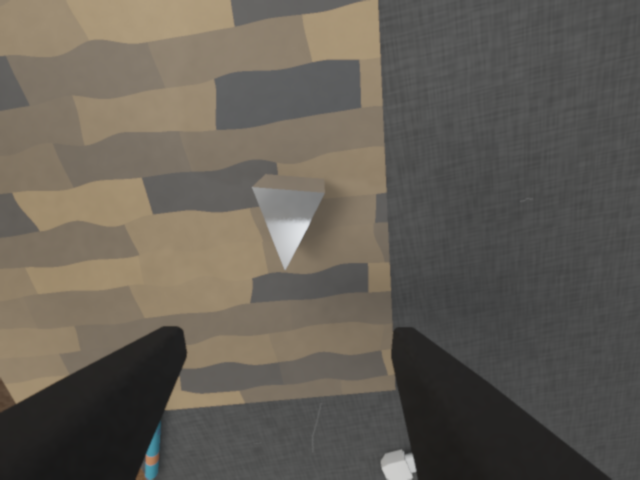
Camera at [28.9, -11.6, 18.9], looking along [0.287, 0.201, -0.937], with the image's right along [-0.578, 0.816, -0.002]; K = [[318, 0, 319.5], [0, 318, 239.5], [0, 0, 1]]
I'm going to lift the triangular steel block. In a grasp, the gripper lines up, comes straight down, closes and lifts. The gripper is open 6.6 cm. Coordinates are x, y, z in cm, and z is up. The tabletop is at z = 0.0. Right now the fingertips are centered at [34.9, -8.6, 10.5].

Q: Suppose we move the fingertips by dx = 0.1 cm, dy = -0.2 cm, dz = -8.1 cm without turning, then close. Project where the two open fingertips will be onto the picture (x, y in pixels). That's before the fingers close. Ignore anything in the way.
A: [239, 247] and [357, 247]

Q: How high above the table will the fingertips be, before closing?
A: 2.4 cm

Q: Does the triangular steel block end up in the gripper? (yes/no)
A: yes
